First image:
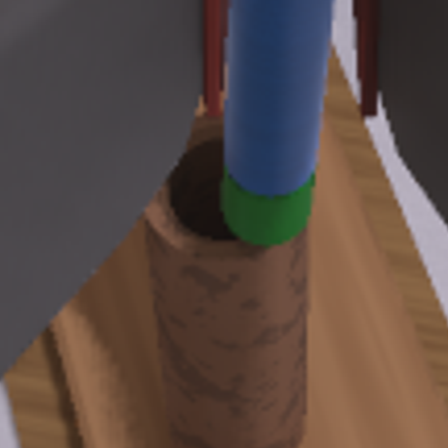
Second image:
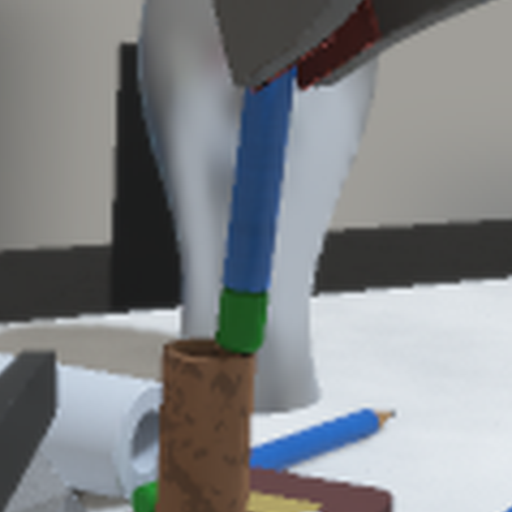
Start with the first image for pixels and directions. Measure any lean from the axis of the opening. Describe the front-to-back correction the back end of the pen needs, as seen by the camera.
Leaning away from the camera
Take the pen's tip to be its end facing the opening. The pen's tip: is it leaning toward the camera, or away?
away
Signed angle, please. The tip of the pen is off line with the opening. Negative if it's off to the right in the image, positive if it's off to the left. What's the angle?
2°
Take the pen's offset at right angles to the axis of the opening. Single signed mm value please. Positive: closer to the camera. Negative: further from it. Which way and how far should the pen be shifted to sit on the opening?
-2.9
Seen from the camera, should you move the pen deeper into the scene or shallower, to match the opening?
Deeper
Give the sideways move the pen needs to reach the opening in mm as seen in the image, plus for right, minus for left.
-3.4 mm
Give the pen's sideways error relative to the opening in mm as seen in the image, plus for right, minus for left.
+3.4 mm
